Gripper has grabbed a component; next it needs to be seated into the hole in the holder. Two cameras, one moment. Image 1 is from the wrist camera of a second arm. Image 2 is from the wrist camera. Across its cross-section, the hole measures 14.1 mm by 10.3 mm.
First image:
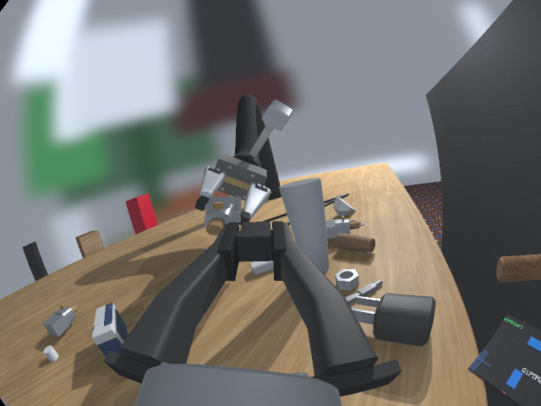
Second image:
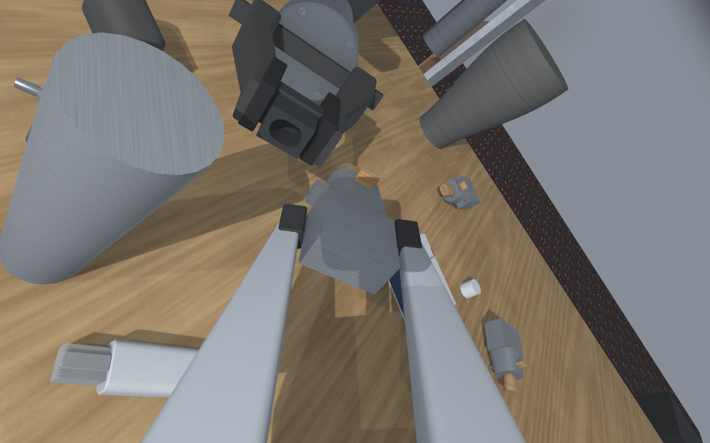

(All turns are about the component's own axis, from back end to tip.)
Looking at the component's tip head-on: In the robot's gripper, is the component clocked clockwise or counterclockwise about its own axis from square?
Counterclockwise
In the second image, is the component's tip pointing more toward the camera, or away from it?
Away
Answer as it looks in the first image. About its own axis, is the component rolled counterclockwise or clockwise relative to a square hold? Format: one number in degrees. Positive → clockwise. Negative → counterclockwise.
-21
